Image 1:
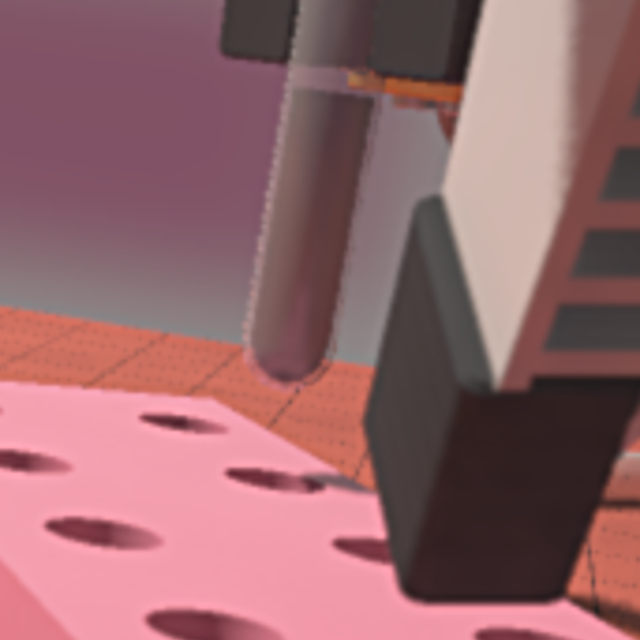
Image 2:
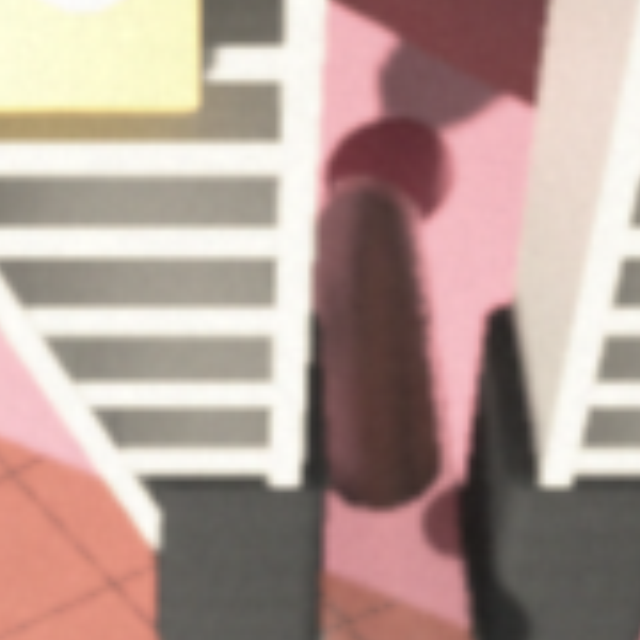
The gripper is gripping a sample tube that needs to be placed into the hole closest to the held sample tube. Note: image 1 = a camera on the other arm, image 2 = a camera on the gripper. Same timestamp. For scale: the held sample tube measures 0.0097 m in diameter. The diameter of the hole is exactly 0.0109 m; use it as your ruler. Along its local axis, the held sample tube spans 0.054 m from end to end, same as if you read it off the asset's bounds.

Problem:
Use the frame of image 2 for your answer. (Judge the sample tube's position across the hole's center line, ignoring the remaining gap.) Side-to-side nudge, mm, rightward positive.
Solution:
2.8 mm
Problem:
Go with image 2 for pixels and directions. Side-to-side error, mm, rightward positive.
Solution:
-2.8 mm
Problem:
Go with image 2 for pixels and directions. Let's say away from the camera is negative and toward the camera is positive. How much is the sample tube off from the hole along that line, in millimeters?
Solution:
+3.2 mm
